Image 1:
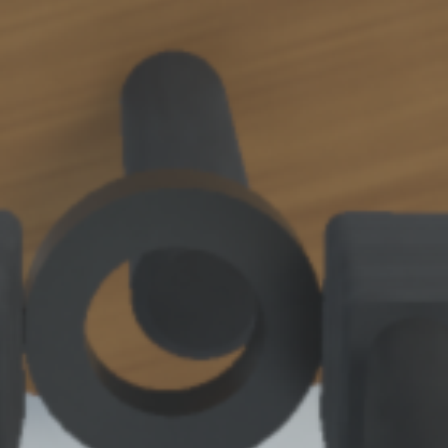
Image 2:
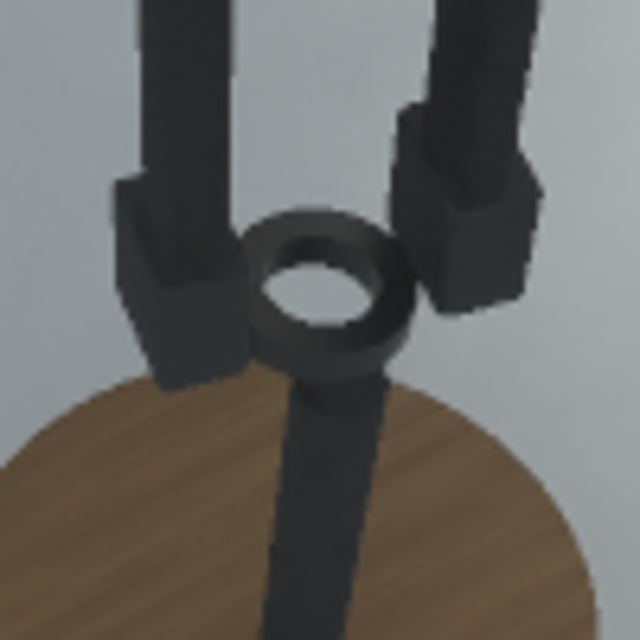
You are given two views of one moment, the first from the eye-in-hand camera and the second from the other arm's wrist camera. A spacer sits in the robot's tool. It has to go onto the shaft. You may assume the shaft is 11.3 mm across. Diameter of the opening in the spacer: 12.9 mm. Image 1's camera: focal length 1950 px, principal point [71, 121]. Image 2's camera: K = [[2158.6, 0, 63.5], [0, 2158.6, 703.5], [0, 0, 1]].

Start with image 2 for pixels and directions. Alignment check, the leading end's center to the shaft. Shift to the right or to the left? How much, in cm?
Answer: right, 0.38 cm
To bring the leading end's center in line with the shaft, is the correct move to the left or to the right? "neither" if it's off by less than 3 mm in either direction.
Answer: right
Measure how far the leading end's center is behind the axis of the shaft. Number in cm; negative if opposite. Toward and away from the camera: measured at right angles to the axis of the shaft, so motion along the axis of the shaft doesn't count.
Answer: 0.12
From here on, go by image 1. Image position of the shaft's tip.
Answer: [202, 300]
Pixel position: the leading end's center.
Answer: [169, 308]
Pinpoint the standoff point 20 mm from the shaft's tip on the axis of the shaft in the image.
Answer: [218, 408]
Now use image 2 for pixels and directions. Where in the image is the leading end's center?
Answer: [315, 308]
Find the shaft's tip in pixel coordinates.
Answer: [341, 372]
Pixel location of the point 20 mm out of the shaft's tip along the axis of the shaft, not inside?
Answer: [360, 248]
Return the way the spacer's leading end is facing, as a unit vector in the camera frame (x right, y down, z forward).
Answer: [-0.03, 0.53, 0.84]
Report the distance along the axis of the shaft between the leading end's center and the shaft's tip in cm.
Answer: 0.87 cm
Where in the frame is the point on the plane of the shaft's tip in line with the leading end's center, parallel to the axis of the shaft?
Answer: [308, 359]
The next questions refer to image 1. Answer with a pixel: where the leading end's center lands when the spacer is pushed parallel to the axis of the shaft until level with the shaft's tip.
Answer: [165, 266]
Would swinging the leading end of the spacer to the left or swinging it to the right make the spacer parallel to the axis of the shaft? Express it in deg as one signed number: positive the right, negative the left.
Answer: 3
